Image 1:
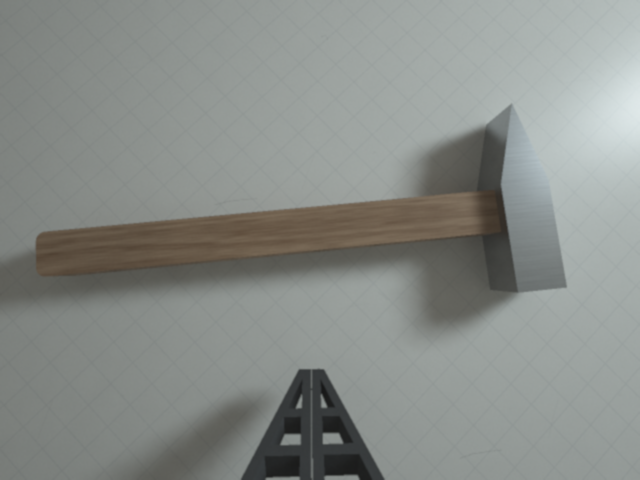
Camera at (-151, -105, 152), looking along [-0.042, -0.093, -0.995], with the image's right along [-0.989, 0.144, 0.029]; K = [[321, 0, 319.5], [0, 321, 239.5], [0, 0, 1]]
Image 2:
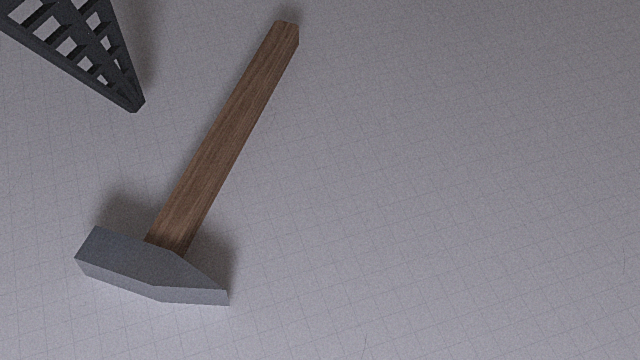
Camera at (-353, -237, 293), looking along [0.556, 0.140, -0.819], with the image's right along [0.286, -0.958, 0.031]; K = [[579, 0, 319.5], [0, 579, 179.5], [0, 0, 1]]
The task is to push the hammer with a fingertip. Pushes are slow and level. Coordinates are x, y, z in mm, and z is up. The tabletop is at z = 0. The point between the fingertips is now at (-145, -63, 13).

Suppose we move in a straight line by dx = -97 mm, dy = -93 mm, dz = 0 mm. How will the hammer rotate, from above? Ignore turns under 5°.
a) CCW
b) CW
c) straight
b
